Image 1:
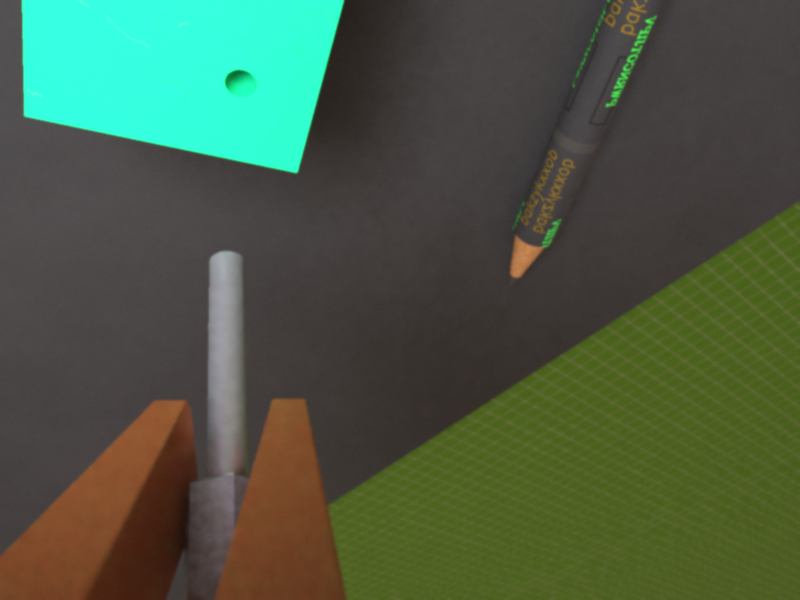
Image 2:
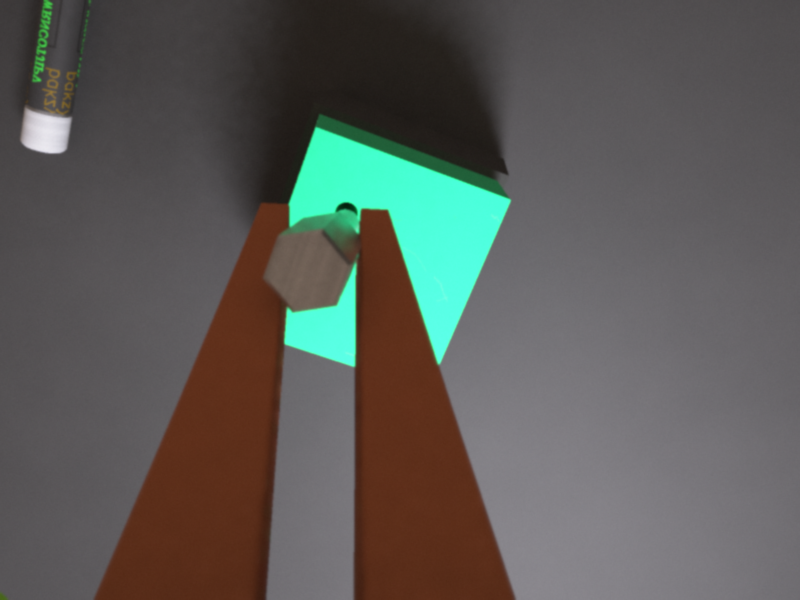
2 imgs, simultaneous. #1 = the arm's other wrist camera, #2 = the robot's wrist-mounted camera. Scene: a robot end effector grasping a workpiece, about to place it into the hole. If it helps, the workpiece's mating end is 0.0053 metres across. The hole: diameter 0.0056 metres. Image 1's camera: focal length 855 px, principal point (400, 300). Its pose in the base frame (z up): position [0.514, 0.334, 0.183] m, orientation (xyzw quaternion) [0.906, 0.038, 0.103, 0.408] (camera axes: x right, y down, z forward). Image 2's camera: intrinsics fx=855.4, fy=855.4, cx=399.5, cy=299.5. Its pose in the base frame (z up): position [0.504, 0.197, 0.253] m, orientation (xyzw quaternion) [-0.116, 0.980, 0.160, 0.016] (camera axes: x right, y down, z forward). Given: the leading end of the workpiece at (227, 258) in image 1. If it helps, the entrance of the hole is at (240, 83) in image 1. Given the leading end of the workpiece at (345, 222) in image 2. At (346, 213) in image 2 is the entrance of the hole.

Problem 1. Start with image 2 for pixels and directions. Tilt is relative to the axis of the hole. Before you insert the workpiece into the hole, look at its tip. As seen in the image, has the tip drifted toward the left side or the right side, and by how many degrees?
The right side, 3 degrees
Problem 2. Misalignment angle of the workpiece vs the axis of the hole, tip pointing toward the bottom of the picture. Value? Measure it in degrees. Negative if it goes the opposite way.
10
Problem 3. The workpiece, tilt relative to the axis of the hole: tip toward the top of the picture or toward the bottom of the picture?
Down
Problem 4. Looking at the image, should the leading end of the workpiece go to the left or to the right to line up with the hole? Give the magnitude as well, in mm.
Left, 0.5 mm
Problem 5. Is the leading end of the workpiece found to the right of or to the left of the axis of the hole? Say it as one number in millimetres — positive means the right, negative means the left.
0.5
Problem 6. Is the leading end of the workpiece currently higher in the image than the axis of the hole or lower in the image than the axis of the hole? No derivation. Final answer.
Higher
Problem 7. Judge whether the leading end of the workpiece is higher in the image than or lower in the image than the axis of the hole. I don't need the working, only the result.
Higher
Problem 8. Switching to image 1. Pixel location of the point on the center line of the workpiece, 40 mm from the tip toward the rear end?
(227, 513)
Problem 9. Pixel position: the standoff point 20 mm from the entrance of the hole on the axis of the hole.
(229, 154)
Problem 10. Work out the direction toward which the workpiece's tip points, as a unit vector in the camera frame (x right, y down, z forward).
[-0.11, -0.83, 0.54]
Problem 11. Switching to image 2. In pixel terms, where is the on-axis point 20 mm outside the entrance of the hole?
(345, 237)
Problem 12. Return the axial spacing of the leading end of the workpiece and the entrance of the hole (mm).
35.8 mm
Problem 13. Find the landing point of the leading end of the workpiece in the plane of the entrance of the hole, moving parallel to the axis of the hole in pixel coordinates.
(347, 182)
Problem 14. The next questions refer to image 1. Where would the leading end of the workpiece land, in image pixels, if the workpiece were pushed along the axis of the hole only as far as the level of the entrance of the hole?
(246, 119)
